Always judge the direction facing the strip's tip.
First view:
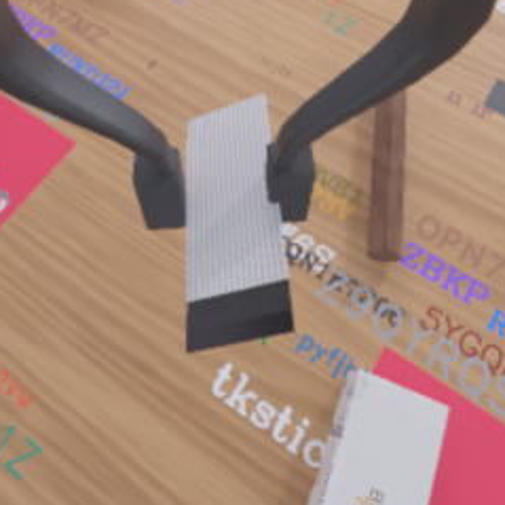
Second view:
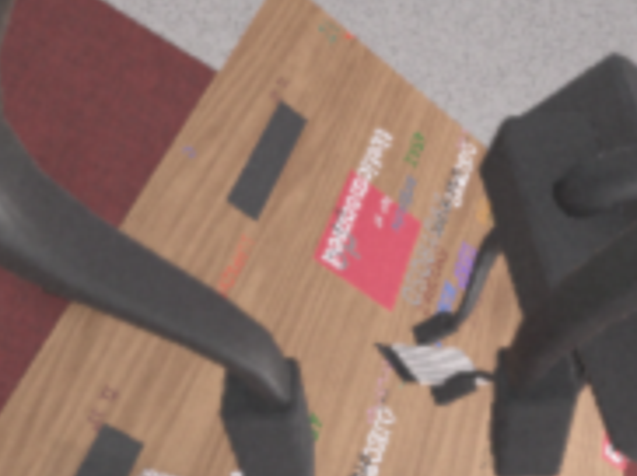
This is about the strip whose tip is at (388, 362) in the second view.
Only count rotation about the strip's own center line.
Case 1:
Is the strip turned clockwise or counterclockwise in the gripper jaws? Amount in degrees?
23 degrees counterclockwise
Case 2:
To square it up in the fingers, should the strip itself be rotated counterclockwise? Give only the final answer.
No
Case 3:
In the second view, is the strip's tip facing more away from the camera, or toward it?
Toward
